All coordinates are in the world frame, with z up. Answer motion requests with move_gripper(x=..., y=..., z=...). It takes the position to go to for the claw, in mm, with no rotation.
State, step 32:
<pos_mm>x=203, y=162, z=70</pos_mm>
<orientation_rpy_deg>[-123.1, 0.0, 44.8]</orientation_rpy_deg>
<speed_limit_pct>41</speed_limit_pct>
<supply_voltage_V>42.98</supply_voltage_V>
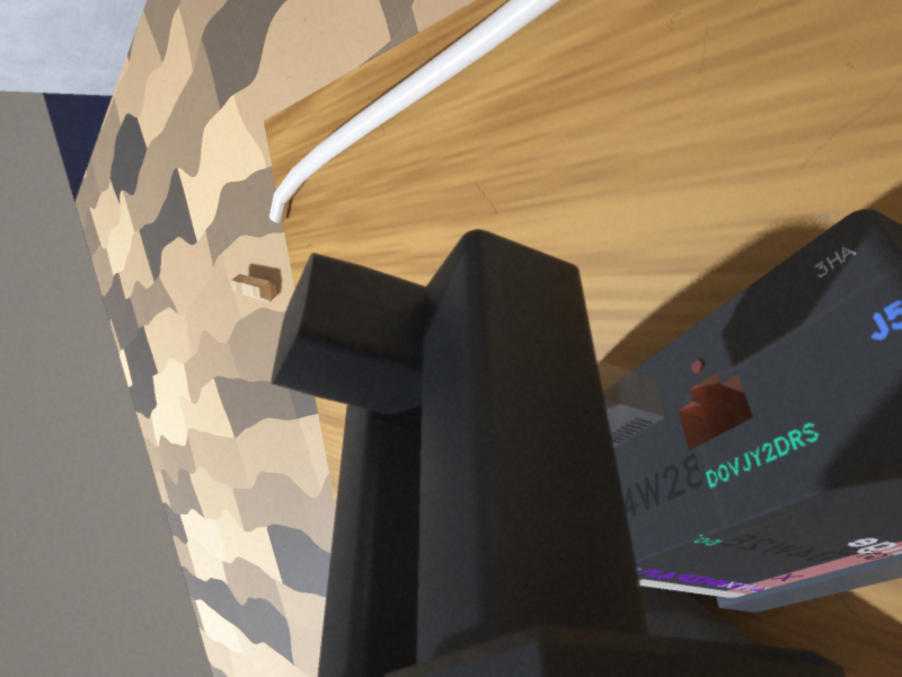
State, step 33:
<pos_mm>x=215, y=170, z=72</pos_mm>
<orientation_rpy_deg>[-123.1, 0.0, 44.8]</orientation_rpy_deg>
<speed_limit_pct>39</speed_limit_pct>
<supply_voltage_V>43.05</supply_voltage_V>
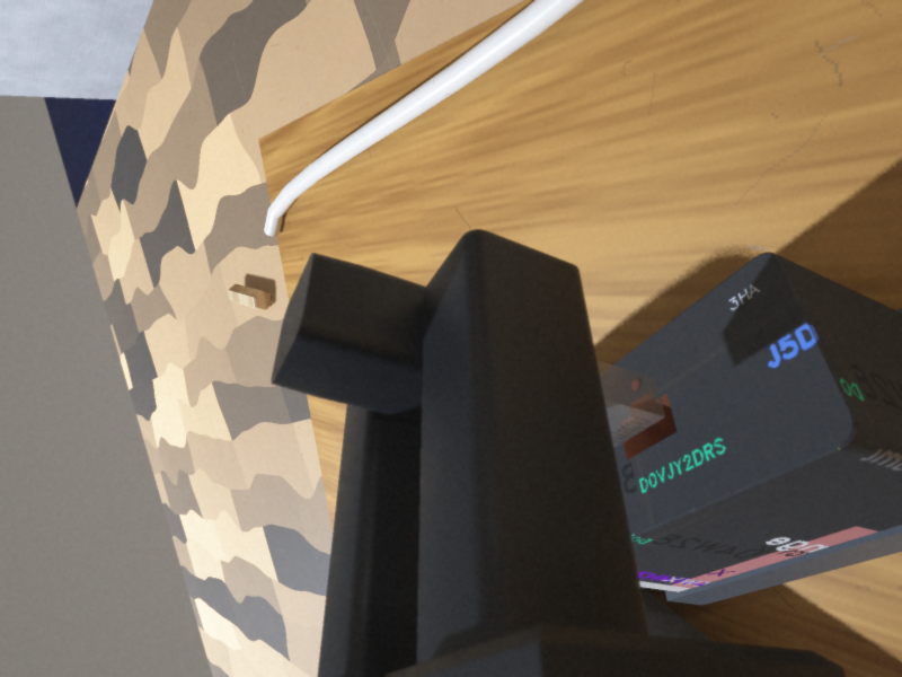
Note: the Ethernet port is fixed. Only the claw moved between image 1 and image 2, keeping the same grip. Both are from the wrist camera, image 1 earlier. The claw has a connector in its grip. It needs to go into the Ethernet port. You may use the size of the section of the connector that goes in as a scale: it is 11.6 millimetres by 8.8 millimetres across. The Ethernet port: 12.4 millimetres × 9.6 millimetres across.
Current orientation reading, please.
[-123.1, 0.0, 44.8]
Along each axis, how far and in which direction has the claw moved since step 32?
x=12, y=8, z=2
